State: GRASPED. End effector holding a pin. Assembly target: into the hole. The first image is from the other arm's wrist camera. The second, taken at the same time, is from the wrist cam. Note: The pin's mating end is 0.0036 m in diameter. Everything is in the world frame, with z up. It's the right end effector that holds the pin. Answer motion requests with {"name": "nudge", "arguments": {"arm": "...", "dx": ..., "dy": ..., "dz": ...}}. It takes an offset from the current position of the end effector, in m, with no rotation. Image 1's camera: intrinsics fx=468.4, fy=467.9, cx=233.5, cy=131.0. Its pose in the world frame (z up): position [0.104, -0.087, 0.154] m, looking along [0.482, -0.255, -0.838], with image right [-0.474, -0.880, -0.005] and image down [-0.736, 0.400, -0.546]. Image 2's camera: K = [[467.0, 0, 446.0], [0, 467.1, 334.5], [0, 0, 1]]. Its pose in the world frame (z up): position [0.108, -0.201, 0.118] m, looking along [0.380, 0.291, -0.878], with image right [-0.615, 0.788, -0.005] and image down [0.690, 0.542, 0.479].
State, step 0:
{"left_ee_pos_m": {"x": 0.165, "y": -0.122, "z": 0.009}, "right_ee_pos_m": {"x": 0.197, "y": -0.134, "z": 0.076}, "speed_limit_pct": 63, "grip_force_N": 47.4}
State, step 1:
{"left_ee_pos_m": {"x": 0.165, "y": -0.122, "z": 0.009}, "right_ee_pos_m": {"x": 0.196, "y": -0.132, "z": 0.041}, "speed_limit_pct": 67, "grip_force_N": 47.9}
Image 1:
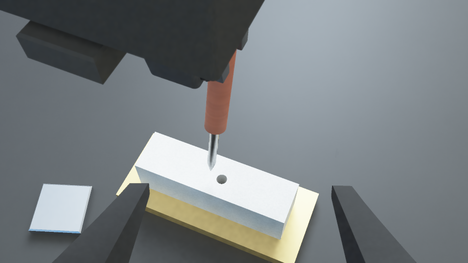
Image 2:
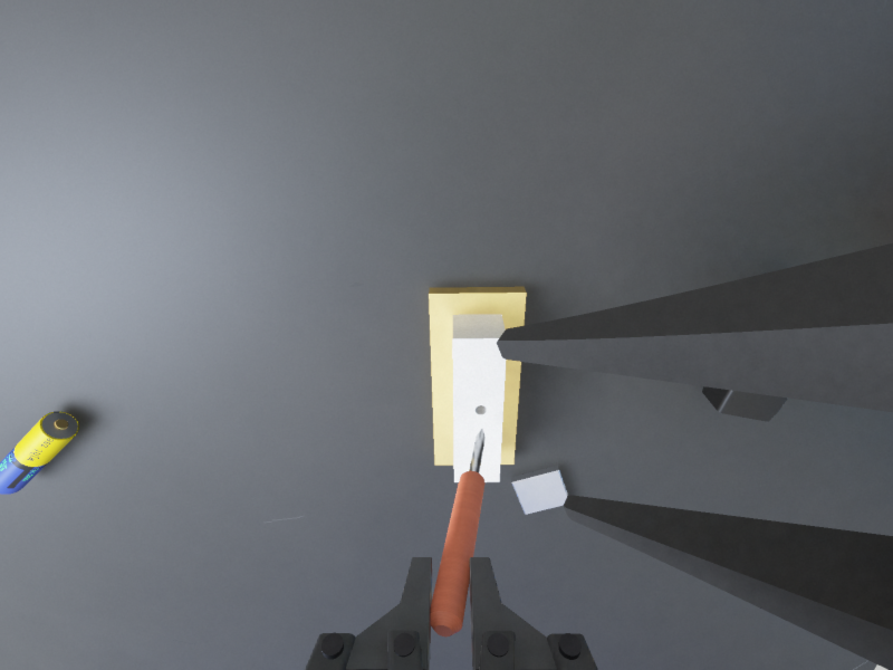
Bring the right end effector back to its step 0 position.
{"name": "nudge", "arguments": {"arm": "right", "dx": 0.001, "dy": -0.002, "dz": 0.035}}
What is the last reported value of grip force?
47.9 N
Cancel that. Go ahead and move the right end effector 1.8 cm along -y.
{"name": "nudge", "arguments": {"arm": "right", "dx": 0.000, "dy": -0.018, "dz": 0.000}}
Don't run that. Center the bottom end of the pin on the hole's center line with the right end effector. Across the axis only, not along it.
{"name": "nudge", "arguments": {"arm": "right", "dx": -0.003, "dy": -0.003, "dz": 0.000}}
